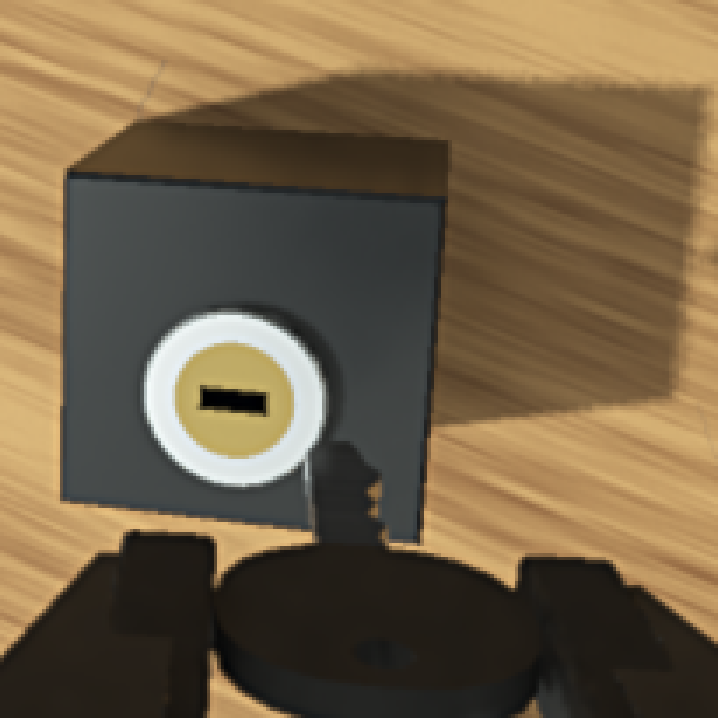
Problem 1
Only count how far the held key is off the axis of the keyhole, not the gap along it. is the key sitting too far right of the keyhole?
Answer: yes
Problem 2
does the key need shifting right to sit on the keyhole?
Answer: no
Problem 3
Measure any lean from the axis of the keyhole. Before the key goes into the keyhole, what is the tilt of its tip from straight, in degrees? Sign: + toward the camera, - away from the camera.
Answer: -5°
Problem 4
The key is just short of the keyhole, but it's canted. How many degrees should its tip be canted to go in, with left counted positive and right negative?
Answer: -7°
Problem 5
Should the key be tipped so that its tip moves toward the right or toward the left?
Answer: Its tip should move toward the right.
